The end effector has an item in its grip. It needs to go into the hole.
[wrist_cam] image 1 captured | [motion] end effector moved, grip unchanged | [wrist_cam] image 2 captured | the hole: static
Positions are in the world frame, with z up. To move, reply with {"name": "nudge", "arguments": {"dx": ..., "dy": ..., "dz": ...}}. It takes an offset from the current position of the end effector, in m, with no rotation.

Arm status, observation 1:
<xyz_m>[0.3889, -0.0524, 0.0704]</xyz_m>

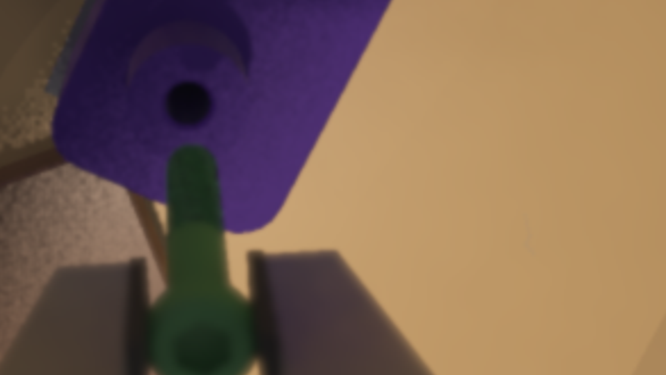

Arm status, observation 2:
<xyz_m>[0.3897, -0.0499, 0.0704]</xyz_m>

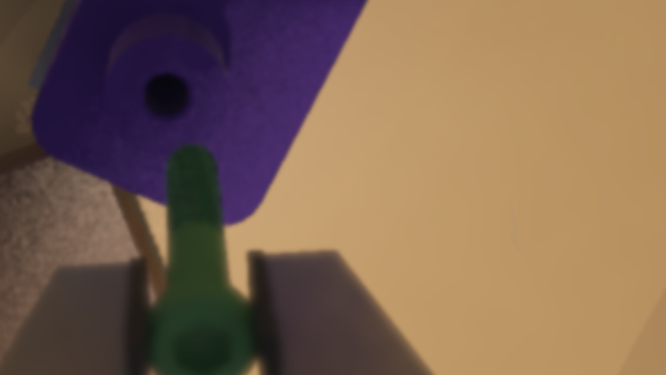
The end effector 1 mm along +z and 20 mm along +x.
{"name": "nudge", "arguments": {"dx": 0.0200, "dy": 0.0000, "dz": 0.0010}}

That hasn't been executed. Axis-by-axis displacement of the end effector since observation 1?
[0.0008, 0.0025, 0.0000]
